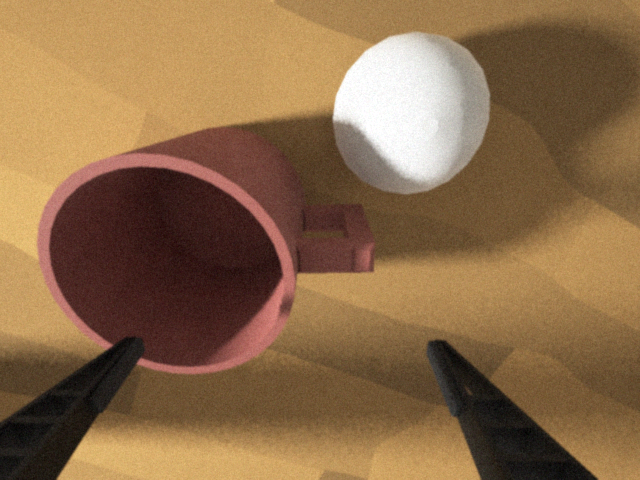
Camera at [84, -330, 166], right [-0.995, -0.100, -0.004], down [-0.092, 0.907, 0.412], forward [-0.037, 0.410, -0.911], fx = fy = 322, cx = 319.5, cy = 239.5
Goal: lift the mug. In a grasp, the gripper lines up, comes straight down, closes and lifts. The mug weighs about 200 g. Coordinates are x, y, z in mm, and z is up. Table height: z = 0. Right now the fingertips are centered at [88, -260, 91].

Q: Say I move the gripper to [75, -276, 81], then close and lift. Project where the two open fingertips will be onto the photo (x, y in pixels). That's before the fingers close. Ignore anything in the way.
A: [196, 285] and [469, 288]

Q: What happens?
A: The fingers miss it, and close on air.

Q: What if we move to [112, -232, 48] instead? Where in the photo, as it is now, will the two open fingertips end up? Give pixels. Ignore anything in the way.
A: [146, 320] and [333, 322]

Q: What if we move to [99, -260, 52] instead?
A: [164, 273] and [371, 275]

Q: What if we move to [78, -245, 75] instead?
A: [200, 345] and [431, 347]

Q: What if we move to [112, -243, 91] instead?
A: [75, 378] and [340, 381]

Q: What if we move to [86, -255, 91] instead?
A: [154, 355] and [430, 358]

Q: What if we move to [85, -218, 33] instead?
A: [216, 328] and [380, 330]

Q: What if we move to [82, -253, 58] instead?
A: [202, 300] and [412, 302]
